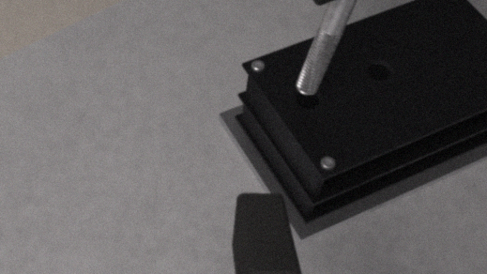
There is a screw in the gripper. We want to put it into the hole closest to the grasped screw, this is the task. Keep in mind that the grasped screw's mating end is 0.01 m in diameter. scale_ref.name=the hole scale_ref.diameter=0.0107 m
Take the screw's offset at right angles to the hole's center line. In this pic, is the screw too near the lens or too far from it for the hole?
Too near
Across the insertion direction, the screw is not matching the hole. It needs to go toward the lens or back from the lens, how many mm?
Back from the lens, 4.7 mm.
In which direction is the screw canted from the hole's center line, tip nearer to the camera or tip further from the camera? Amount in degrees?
6 degrees nearer
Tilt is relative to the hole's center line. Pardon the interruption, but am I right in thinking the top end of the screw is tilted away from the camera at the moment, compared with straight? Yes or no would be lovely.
Yes
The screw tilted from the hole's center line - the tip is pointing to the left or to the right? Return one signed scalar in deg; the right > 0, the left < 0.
-6
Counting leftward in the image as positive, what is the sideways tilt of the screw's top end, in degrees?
-6°
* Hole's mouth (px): (308, 98)
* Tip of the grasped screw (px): (306, 87)
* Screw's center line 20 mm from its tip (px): (321, 52)
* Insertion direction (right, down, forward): [-0.02, 0.47, 0.88]
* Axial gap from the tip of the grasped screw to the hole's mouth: 12.1 mm
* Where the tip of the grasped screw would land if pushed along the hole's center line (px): (301, 105)
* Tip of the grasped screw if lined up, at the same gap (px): (313, 80)
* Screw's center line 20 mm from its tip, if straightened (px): (315, 54)
